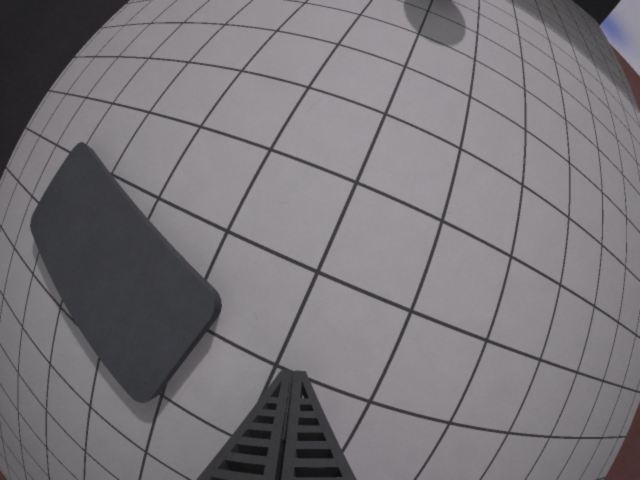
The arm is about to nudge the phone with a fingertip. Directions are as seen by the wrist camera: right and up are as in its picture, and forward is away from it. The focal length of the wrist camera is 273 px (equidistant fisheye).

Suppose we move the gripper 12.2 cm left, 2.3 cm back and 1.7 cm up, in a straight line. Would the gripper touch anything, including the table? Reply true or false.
false
